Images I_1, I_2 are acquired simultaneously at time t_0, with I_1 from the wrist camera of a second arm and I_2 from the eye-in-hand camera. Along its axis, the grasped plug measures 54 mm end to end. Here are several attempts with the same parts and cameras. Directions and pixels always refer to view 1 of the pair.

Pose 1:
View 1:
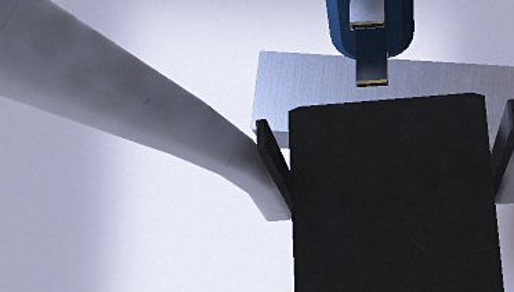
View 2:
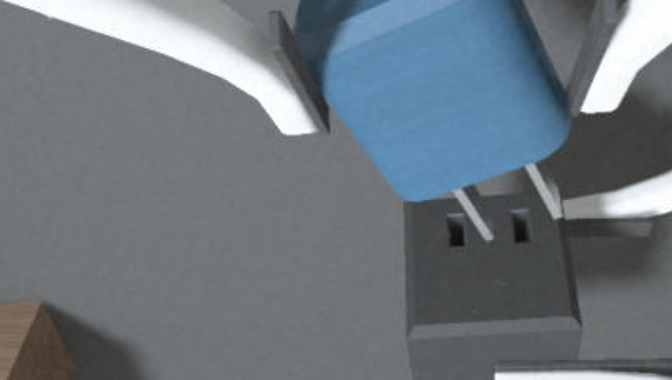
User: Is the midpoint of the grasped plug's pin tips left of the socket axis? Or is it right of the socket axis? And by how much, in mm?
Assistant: left, 9.1 mm
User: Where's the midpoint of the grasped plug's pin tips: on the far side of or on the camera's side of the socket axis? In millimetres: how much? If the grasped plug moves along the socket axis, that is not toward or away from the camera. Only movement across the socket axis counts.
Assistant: camera's side, 5.6 mm
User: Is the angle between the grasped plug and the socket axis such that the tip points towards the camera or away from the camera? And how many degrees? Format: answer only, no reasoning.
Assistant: towards, 22°
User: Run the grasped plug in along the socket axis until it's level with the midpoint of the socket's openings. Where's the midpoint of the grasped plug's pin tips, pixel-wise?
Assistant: [374, 123]
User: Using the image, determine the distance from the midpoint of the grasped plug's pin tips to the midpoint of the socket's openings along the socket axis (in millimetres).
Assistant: 13.6 mm

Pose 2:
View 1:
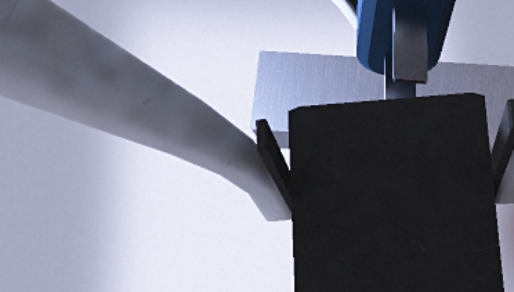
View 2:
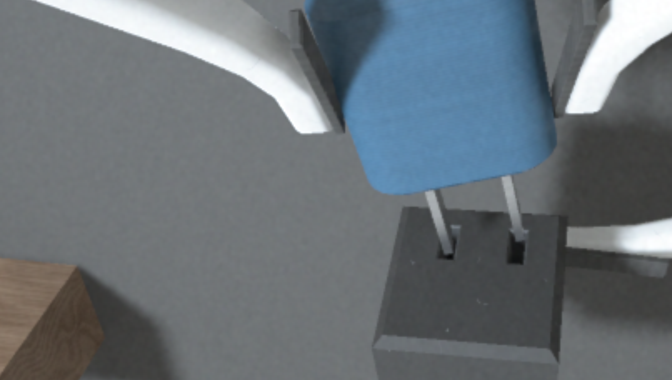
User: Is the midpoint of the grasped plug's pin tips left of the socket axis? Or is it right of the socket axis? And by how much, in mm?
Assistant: left, 3.1 mm
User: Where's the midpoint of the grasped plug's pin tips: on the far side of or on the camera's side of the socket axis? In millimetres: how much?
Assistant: camera's side, 0.7 mm
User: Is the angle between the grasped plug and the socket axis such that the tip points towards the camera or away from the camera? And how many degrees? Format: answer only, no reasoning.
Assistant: towards, 10°
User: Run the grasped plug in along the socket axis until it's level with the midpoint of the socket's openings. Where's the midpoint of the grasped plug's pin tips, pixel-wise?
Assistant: [407, 132]
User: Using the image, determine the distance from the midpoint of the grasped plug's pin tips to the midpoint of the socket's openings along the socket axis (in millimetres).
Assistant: 6.0 mm

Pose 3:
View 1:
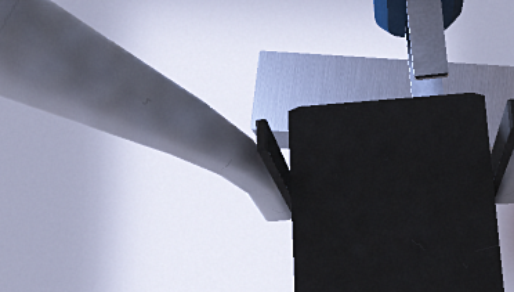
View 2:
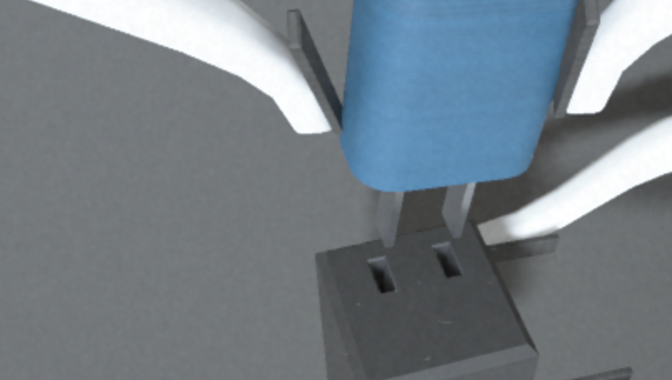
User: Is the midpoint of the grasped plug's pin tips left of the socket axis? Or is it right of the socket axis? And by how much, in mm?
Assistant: right, 1.9 mm
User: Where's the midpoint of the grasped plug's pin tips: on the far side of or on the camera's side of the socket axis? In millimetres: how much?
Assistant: camera's side, 0.7 mm
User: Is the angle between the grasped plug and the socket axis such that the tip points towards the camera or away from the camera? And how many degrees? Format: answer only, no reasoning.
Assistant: away, 7°
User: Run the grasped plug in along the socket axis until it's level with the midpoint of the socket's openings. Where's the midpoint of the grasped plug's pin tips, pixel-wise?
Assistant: [433, 130]
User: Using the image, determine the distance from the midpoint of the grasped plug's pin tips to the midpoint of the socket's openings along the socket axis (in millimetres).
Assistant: 7.9 mm

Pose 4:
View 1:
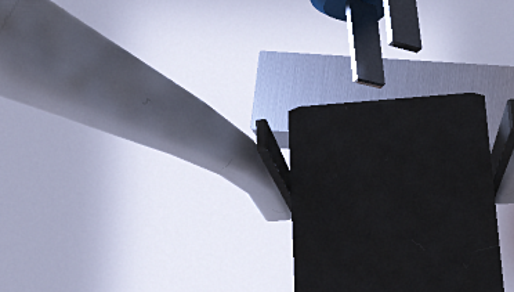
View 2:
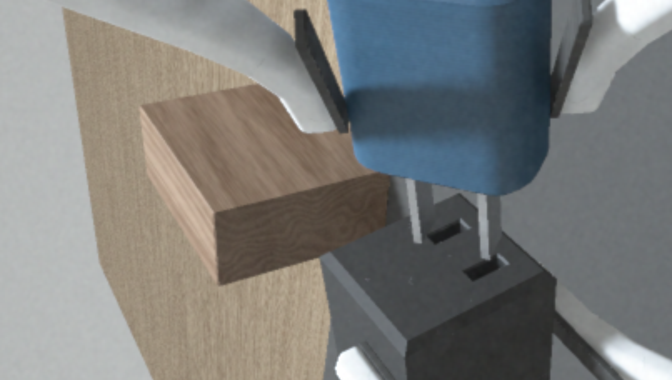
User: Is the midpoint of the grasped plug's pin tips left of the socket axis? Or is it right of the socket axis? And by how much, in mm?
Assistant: left, 5.9 mm
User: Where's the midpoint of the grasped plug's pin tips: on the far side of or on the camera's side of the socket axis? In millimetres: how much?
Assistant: camera's side, 6.9 mm
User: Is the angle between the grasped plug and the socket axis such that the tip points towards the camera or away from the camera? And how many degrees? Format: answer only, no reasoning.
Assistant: 0°
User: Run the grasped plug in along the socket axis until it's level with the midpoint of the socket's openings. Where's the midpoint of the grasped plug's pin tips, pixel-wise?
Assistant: [390, 118]
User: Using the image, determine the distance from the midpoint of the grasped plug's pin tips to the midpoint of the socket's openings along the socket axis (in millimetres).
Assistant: 10.3 mm

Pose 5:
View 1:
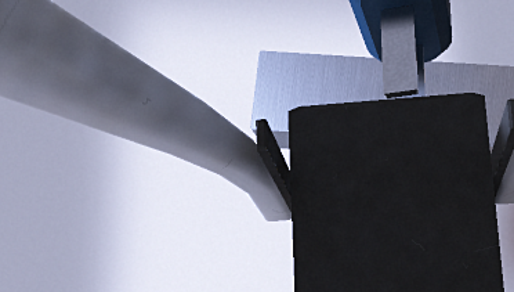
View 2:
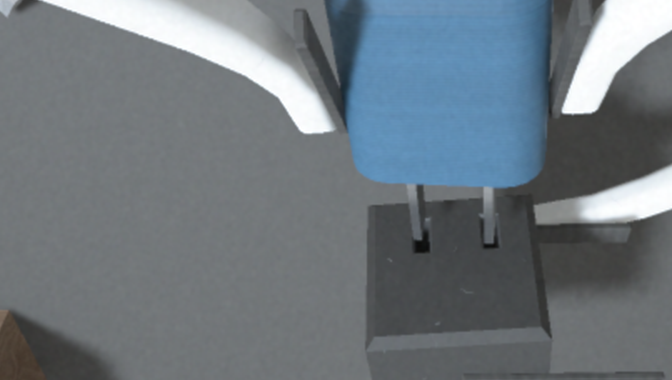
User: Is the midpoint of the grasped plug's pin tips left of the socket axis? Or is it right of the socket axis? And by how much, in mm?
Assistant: left, 2.9 mm
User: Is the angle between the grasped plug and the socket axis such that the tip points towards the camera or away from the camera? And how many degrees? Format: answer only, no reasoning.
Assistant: 0°
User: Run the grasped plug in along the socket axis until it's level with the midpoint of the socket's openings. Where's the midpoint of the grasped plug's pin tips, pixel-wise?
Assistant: [408, 134]
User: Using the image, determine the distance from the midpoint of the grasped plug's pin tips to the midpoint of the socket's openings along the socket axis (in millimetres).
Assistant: 4.7 mm

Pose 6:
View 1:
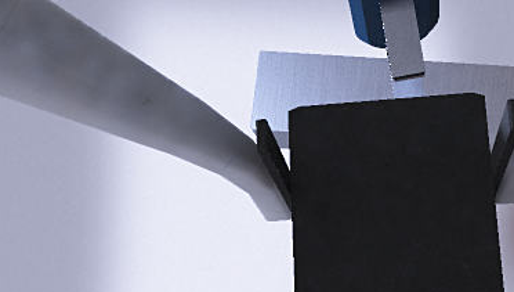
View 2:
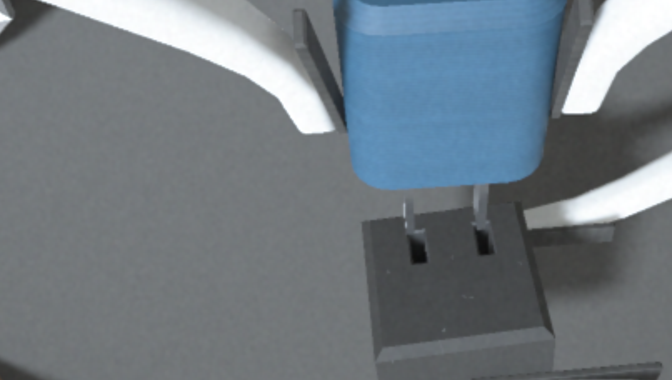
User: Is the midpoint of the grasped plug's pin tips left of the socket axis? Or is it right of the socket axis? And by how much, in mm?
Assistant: left, 1.9 mm
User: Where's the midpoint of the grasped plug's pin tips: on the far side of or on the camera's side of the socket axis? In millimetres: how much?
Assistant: far side, 1.1 mm
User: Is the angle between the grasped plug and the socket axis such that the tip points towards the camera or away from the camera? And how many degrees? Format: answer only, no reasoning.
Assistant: away, 3°
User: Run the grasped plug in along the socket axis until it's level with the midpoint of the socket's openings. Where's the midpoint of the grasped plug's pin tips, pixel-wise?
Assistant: [414, 136]
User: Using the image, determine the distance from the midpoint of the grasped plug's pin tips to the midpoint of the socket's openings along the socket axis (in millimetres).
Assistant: 8.9 mm
